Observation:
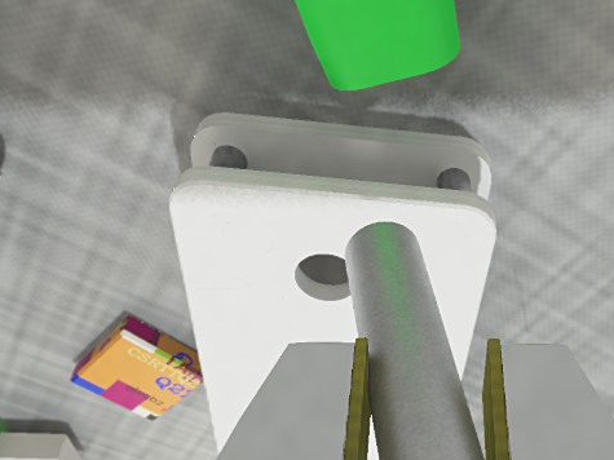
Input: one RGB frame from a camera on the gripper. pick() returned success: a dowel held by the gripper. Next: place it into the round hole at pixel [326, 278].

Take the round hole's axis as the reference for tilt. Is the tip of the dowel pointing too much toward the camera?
No

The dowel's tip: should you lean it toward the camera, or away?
toward

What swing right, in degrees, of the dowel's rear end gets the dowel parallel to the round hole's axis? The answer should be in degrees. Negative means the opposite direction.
-9.9

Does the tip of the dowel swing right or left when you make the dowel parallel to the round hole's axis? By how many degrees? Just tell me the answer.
Right, 9.9°

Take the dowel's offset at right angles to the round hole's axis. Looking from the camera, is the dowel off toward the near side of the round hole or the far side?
Near side

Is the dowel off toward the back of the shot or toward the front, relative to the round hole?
Toward the front
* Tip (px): [382, 253]
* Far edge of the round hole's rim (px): [324, 300]
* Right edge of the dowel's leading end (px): [419, 255]
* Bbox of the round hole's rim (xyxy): [294, 253, 358, 301]
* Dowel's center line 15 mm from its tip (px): [403, 341]
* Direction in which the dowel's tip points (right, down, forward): [-0.17, -0.69, 0.70]
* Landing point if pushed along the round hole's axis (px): [387, 187]
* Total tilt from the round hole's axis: 11.9°
